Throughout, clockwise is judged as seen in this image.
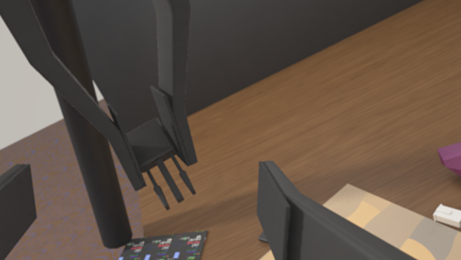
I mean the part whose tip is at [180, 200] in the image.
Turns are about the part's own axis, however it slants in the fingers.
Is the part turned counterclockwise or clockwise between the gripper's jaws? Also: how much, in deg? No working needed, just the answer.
Counterclockwise, 9.2°
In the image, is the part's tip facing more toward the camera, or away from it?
Toward
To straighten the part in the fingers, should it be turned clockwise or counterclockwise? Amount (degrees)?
Clockwise, 9.2°
